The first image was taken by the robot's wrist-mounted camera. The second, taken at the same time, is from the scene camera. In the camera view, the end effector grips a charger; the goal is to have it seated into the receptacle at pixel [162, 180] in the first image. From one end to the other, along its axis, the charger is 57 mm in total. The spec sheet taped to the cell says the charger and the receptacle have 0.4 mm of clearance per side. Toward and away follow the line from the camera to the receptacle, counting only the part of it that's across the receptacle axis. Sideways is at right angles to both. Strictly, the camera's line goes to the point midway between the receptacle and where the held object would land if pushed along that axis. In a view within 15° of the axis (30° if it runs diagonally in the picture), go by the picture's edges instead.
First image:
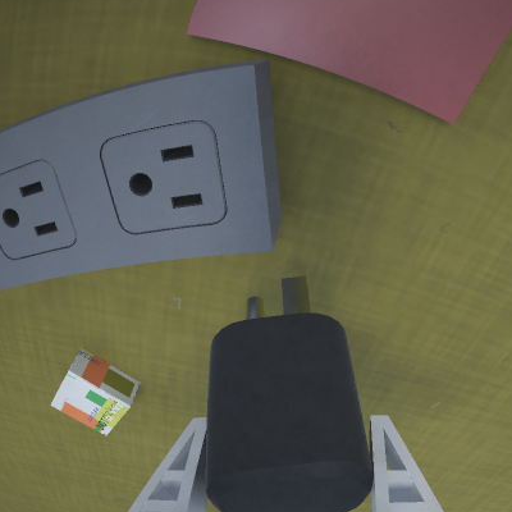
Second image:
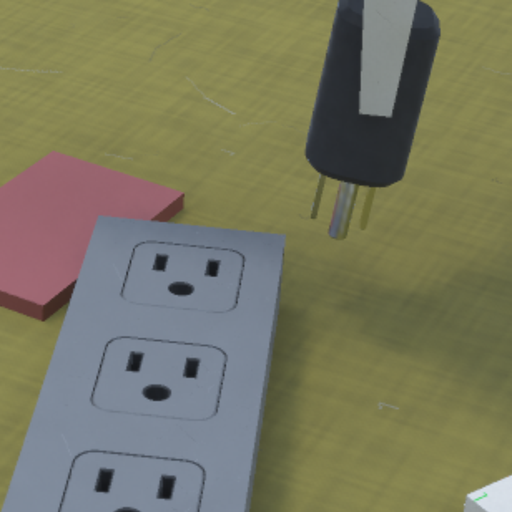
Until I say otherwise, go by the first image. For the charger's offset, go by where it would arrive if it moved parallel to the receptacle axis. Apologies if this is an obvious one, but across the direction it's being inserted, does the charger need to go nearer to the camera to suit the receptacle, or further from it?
nearer
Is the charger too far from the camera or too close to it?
Too far from the camera, by 17 mm.
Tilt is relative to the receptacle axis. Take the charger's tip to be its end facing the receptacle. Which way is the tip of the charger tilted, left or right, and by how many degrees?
Left, 10 degrees
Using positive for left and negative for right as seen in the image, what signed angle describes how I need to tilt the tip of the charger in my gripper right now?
-10°
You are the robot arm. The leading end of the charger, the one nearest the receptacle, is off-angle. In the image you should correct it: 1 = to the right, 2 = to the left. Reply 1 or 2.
1
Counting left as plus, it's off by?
-40 mm
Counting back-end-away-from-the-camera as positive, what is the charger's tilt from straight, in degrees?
2 degrees
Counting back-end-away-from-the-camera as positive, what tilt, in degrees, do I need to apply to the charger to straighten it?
-2 degrees
